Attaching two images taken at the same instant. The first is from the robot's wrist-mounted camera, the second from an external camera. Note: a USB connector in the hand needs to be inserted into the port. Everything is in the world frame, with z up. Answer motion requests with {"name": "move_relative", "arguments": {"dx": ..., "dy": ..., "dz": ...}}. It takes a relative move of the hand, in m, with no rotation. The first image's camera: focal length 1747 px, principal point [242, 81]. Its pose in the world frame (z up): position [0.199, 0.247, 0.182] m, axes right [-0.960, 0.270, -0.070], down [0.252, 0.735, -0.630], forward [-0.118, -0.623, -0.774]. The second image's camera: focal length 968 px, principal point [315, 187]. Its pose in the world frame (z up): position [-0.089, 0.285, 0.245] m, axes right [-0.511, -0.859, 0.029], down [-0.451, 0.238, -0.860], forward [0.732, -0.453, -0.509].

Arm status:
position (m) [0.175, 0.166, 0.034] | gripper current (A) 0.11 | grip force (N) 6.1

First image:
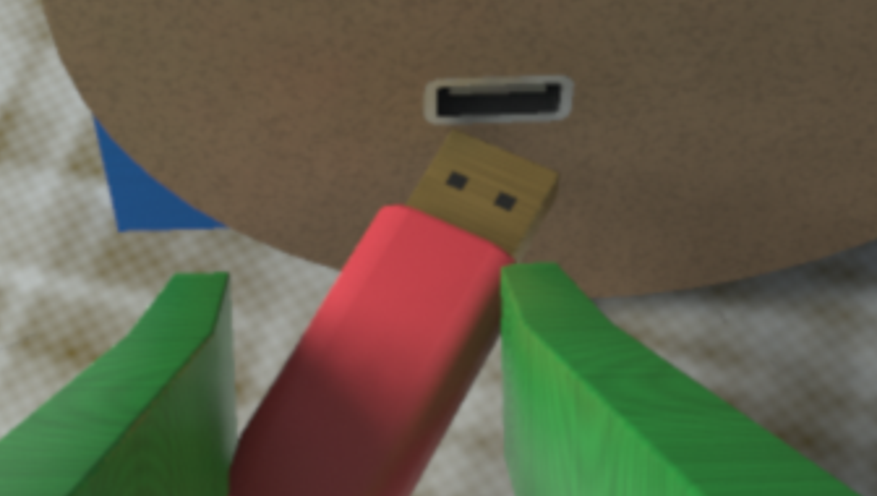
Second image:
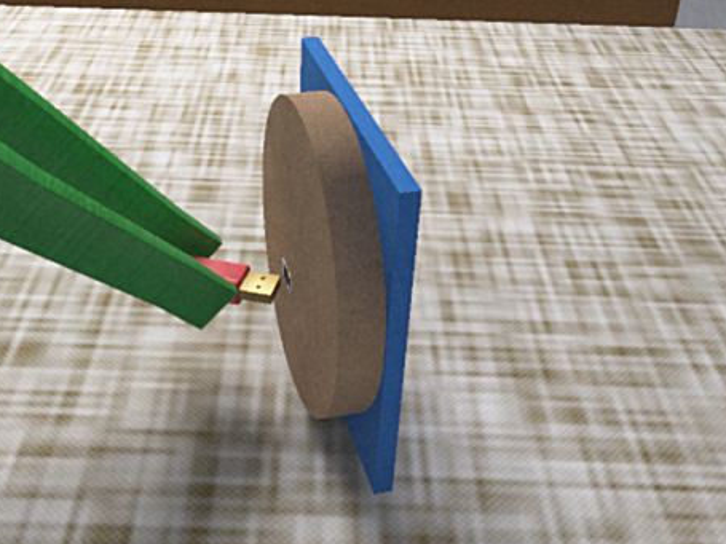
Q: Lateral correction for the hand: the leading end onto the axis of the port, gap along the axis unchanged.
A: {"name": "move_relative", "arguments": {"dx": 0.001, "dy": 0.000, "dz": 0.005}}
